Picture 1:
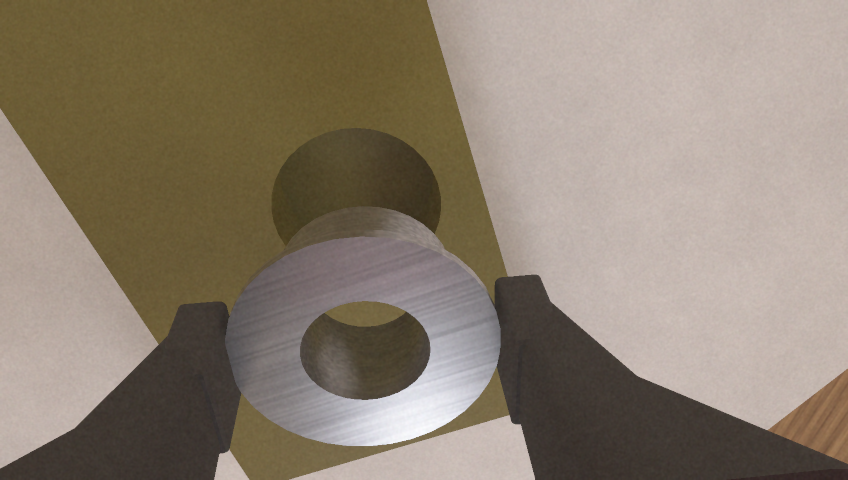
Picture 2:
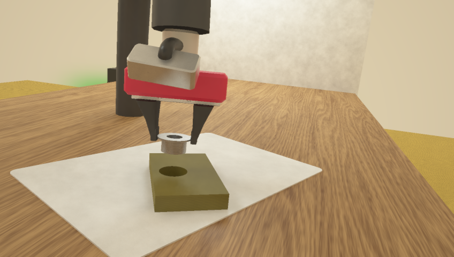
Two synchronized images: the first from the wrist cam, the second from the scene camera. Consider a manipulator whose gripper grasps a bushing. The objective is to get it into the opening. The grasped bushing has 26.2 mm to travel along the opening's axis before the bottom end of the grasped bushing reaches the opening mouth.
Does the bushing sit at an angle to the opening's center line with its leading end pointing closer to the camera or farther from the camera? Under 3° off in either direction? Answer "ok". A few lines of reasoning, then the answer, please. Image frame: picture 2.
If it were straight, the bushing would be seen about 72° from end-on
It's seen about 74° from end-on
Its tail end leans 74 - 72 = 2° farther from the camera, so its leading end points closer to the camera
=> ok
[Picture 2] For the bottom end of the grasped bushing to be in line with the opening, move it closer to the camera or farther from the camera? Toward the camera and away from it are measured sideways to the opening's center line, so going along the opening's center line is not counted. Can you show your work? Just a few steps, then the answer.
Picture 2: leading end at [173, 151], opening at [173, 171]
Picture 1: leading end at [365, 282], opening at [357, 208]
Let g be the gap along the axis, d the offset away from picture 2's camera, and s the offset to the right in picture 2
s ≈ -1.1 mm
In picture 2 it looks 25.2 mm out along the axis: 0.93 g + 0.37 d = 25.2
In picture 1 it looks 13.4 mm out along the axis: 0.44 g + 0.87 d + 0.21 s = 13.4
Solving: g = 26.1 mm, d = 2.5 mm
=> closer
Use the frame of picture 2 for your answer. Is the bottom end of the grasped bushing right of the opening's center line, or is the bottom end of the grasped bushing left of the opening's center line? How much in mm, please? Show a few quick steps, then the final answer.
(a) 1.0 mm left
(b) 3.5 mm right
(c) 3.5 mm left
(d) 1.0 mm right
Leading end at [173, 151], opening at [173, 171]
Gap along the axis ≈ 26.2 mm
Pushed straight in, it lands at [172, 170]
Its miss has a component of 0.8 px left
Scale that way ≈ 0.79 px/mm
Offset = 0.8 / 0.79 = 1.0 mm
=> a
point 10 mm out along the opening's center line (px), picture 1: [357, 230]
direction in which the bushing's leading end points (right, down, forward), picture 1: [-0.08, -0.53, 0.85]
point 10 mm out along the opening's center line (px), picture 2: [173, 163]
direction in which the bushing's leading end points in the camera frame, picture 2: [-0.10, 0.98, 0.19]
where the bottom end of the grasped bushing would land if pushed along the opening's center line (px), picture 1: [364, 217]
